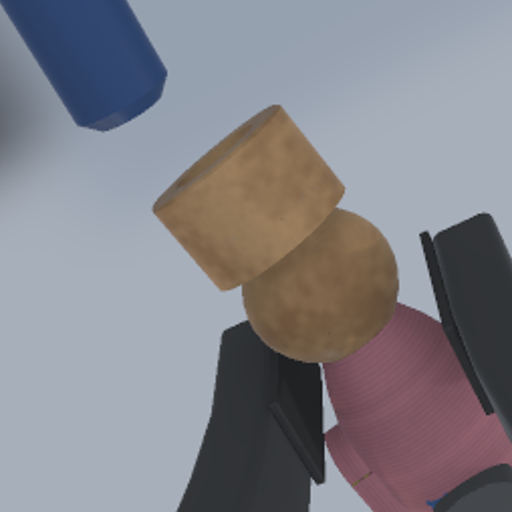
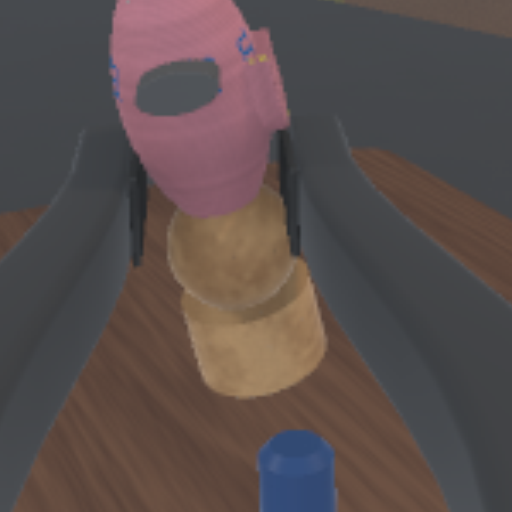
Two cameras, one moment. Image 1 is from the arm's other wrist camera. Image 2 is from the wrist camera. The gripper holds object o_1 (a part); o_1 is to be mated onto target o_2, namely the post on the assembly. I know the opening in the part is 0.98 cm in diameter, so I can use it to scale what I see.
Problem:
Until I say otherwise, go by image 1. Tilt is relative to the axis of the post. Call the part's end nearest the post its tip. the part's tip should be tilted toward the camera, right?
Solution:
yes
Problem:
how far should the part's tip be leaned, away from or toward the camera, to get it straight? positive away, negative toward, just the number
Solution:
-9°
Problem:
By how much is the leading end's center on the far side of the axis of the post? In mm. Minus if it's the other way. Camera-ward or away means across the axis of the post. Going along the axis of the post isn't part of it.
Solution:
4.9
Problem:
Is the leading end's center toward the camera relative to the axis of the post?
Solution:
No
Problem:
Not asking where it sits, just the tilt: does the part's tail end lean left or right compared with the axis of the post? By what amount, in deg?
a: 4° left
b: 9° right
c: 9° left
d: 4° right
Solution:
b
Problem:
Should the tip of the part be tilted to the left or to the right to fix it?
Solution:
The tip should be tilted to the right.
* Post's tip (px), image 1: (130, 112)
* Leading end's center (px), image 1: (214, 156)
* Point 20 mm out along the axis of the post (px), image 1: (237, 290)
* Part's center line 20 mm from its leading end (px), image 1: (339, 308)
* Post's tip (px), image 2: (295, 443)
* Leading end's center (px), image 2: (264, 356)
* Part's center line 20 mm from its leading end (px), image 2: (226, 219)
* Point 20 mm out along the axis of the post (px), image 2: (290, 290)
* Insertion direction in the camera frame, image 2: [0.03, 0.99, 0.17]
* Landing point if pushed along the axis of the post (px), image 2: (266, 419)
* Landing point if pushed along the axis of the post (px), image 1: (169, 77)
